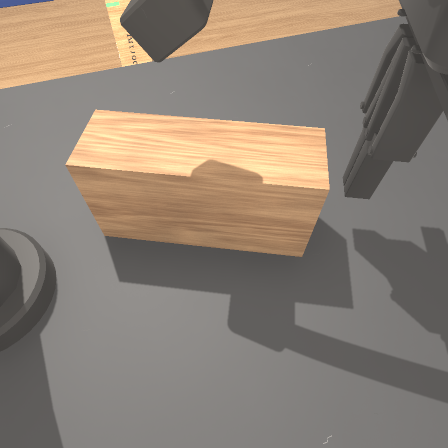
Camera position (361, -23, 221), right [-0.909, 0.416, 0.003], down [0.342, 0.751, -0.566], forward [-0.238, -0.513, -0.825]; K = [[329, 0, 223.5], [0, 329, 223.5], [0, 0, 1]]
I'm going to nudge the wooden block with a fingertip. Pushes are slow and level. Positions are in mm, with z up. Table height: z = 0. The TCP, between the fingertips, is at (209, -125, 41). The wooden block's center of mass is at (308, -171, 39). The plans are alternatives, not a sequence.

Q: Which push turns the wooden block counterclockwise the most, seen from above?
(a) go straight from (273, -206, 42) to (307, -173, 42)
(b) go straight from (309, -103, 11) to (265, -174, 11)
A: (b)
